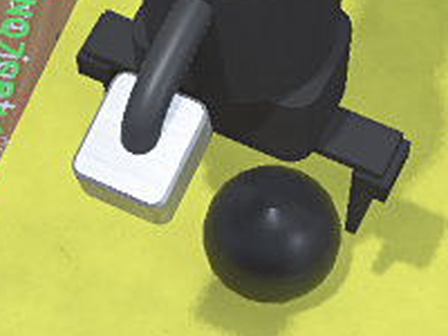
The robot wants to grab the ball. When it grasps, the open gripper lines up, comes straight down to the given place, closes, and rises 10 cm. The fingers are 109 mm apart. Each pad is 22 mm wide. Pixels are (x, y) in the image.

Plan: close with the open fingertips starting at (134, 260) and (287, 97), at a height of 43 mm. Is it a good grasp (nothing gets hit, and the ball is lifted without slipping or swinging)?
No.
